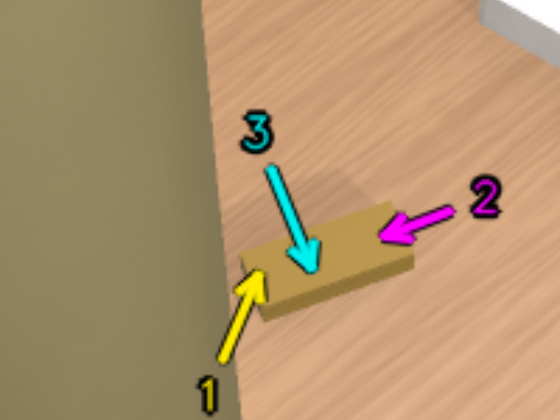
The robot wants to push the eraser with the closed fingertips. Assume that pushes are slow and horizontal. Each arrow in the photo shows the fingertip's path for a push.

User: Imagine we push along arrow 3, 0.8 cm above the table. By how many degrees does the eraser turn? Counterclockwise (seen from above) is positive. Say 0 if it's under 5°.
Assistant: 27
